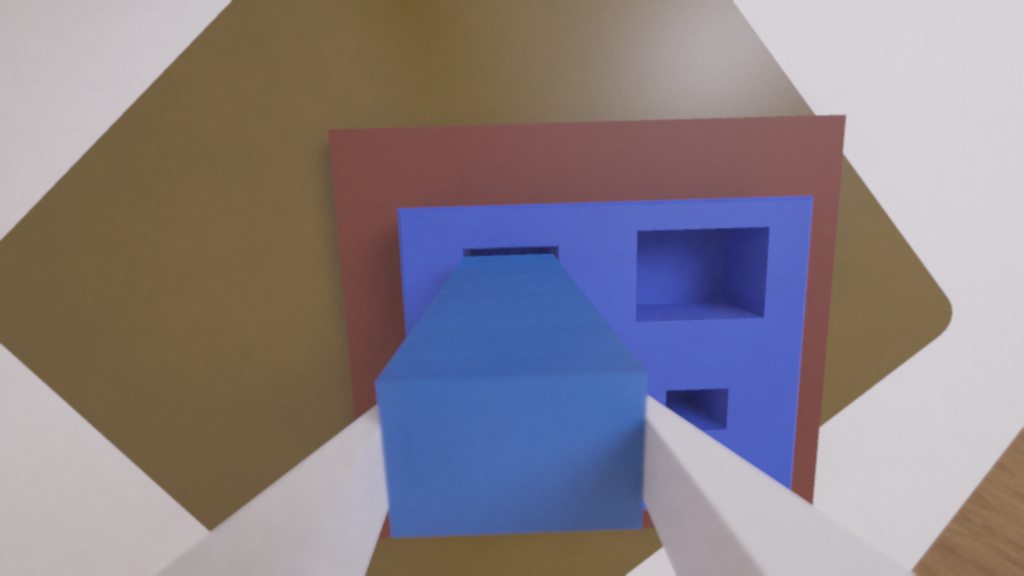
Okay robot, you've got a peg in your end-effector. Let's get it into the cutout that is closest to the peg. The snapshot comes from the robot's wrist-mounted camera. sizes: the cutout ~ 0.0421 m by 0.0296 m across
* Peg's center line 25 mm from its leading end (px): (509, 298)
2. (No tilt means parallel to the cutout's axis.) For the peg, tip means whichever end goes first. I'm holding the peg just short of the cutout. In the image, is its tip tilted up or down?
Up
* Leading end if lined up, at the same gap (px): (511, 284)
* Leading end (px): (509, 284)
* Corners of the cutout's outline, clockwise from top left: (462, 249), (557, 246), (558, 311), (466, 314)
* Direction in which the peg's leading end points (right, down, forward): [-0.01, -0.21, 0.98]
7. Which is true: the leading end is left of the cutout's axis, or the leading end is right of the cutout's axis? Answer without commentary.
Left
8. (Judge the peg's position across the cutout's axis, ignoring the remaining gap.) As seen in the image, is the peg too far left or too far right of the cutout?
Too far left
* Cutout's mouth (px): (511, 281)
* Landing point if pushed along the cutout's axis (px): (509, 281)
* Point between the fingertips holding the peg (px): (513, 427)
